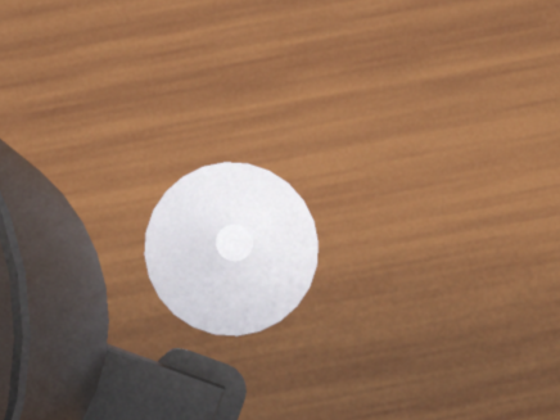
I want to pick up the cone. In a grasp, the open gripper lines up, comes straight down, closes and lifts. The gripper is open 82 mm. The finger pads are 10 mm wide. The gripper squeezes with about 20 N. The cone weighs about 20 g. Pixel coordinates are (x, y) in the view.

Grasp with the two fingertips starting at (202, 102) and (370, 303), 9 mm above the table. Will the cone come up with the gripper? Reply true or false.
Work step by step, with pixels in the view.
Way in: clear.
The fingers overlap it by 2 mm from their tips.
They only catch its edge, so the first finger pushes it aside.
Answer: false
